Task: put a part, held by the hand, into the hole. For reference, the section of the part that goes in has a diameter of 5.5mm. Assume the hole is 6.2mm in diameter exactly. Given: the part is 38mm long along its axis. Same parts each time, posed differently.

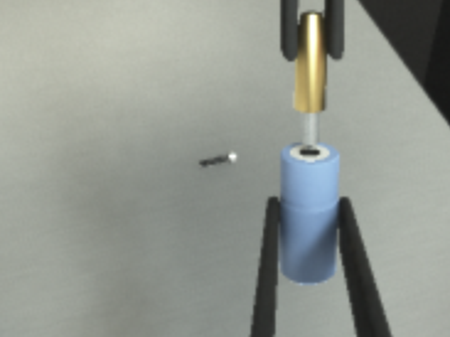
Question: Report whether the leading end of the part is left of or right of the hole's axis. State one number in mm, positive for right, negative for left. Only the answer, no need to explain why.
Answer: 0.0

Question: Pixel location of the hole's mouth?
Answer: (309, 152)

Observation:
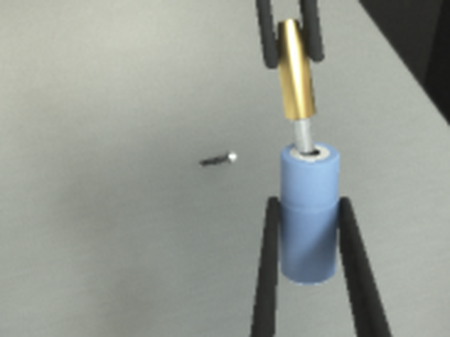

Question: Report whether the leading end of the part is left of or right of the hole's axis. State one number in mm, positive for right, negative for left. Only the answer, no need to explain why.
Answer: -1.1

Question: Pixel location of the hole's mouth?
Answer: (309, 152)

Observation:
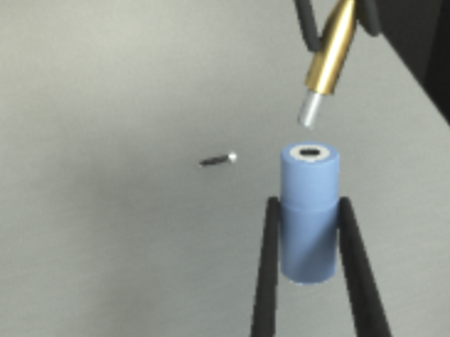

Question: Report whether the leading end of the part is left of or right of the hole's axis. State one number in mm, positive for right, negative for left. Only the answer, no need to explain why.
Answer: -1.4

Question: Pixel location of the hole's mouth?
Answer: (309, 152)

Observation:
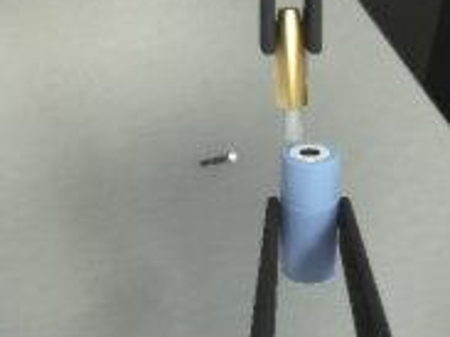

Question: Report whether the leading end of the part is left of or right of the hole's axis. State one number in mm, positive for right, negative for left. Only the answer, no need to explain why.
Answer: -4.9

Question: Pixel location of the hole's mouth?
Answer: (309, 152)
